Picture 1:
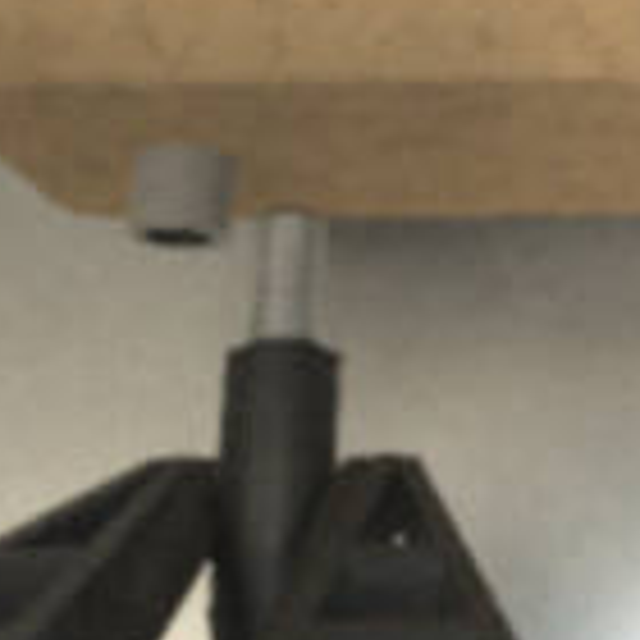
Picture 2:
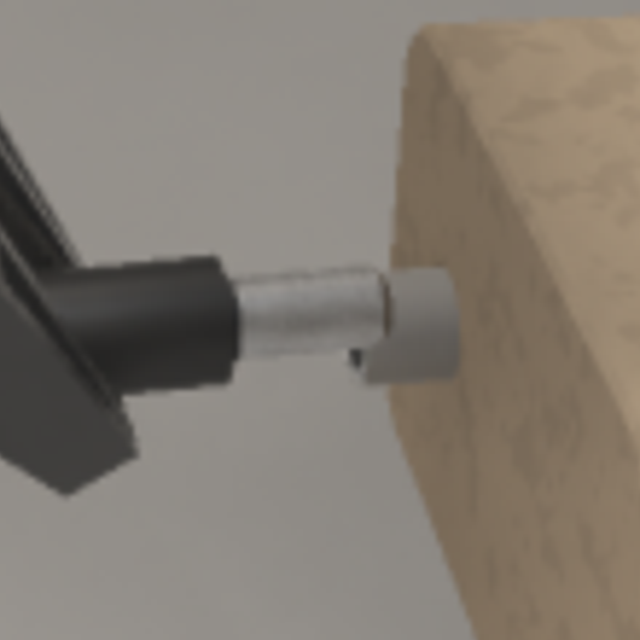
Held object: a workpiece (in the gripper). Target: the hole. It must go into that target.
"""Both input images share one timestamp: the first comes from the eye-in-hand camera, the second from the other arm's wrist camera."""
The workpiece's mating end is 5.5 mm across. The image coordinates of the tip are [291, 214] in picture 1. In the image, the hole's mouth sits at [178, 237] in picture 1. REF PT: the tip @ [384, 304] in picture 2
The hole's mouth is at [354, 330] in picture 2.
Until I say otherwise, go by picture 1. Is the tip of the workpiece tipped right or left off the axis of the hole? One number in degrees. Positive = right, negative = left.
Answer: -1.2
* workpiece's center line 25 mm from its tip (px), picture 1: [272, 548]
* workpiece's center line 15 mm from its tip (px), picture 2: [159, 325]
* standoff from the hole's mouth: 1.4 mm
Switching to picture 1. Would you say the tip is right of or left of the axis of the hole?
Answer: right
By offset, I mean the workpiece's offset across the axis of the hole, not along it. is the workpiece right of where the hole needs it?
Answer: yes
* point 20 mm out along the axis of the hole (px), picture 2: [78, 355]
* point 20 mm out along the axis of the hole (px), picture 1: [152, 482]
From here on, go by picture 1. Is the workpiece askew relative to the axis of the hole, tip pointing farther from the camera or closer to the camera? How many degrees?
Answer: farther, 0.7°
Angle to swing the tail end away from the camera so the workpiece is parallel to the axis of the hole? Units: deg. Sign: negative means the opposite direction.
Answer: 0.7
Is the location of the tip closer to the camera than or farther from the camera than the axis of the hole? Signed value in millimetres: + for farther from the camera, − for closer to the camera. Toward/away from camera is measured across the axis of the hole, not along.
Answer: -13.6
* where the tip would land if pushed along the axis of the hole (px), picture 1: [292, 197]
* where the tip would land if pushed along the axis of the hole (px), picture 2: [405, 302]
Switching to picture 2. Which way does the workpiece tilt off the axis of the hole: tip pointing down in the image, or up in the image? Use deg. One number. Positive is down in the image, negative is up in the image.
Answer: -0.6
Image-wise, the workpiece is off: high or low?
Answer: High
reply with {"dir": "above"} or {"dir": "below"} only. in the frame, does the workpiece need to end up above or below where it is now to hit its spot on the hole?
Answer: {"dir": "below"}
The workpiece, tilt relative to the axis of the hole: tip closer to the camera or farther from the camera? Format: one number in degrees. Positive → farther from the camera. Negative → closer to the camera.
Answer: 1.3
